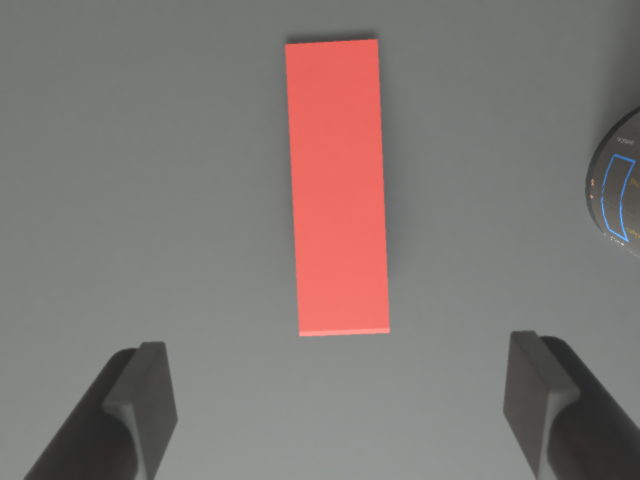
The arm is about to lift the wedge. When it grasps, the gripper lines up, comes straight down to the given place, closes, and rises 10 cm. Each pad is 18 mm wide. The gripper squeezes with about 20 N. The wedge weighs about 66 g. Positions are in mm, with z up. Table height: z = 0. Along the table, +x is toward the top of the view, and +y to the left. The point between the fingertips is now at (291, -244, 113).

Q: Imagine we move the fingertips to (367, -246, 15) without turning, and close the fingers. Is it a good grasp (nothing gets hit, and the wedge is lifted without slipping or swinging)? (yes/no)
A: no
